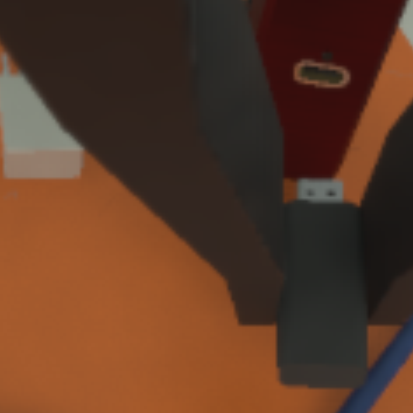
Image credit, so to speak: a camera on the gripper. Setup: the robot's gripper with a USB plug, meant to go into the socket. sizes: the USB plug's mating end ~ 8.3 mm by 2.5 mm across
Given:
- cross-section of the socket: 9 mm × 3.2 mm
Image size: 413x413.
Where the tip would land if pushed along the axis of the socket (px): [313, 87]
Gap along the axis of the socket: 26.6 mm

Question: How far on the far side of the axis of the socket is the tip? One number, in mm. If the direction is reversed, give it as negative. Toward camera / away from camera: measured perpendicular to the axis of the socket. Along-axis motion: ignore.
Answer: 2.7

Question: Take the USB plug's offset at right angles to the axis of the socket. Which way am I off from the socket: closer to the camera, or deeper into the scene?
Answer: Deeper into the scene.

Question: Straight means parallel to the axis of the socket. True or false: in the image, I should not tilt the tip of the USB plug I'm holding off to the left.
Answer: False
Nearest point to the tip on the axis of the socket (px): [328, 171]

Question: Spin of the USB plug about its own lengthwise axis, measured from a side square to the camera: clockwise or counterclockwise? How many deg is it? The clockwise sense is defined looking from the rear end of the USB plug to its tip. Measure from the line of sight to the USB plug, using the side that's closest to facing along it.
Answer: Clockwise, 4.7°

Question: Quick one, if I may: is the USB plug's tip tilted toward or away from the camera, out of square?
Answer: Toward
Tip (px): [319, 183]

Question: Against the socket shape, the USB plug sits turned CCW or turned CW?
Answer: CCW

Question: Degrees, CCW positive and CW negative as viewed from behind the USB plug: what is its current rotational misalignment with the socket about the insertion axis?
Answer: 11.7°

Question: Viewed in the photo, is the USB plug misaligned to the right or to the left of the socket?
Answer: Left

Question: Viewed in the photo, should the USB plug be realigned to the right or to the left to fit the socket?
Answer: Right
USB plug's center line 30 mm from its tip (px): [321, 327]
